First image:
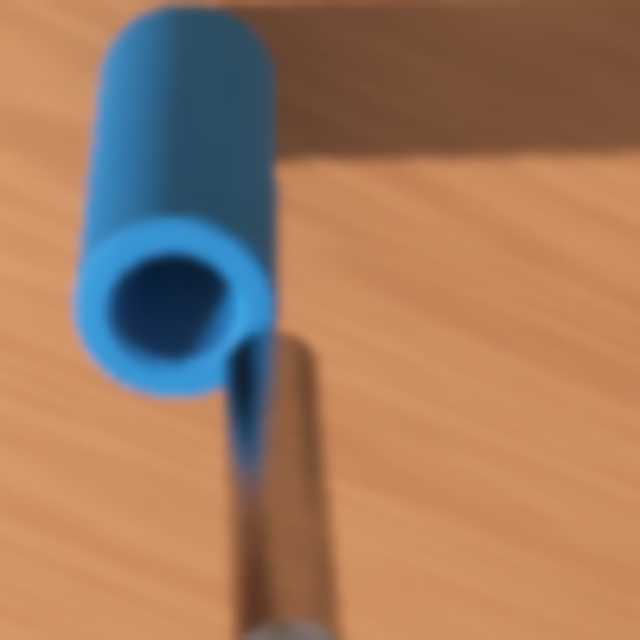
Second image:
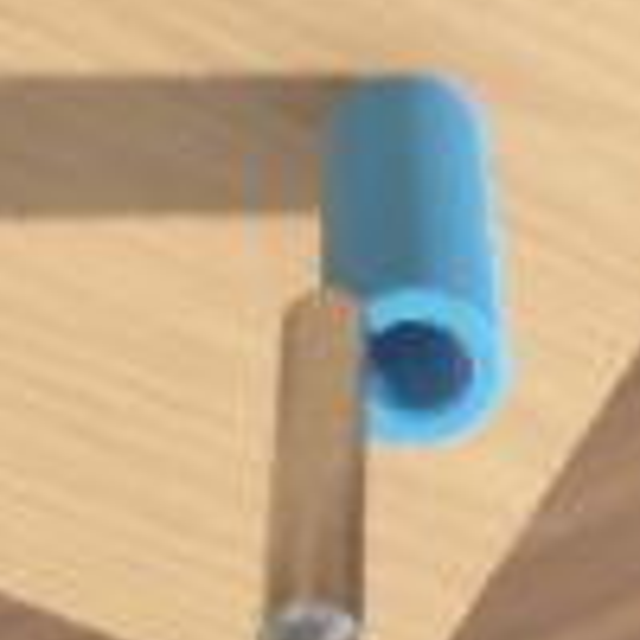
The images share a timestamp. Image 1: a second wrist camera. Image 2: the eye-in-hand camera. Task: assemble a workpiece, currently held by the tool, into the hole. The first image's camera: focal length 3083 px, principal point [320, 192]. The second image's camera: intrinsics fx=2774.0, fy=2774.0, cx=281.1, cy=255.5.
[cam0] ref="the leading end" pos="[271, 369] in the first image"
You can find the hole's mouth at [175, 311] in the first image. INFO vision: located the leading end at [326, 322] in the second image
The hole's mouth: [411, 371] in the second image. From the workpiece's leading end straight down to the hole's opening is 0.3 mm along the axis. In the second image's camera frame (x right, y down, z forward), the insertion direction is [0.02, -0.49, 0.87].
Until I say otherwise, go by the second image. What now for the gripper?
Swing the workpiece's rear end 2.1° towards the camera, pivoting on its leading end. Move the workpiece 6.4 mm right and 4.7 mm away from the camera. Then guide it straight in.
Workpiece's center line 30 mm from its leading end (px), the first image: [284, 595]
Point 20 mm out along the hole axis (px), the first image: [168, 461]
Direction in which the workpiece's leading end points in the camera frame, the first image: [-0.04, -0.41, 0.91]
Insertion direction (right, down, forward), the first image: [-0.02, -0.44, 0.90]
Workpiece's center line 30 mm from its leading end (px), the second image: [313, 565]
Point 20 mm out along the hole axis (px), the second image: [417, 520]
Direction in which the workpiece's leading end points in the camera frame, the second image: [0.04, -0.52, 0.85]
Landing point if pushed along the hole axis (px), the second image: [326, 320]
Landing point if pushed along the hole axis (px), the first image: [271, 367]

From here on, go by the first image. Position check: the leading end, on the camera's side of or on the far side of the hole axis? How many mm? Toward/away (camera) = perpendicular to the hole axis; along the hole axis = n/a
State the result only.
Far side, 4.2 mm

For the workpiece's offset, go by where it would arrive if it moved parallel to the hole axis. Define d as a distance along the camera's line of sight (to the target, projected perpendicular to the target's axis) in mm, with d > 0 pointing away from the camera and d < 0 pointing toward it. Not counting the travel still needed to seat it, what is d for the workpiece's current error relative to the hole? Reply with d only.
4.2
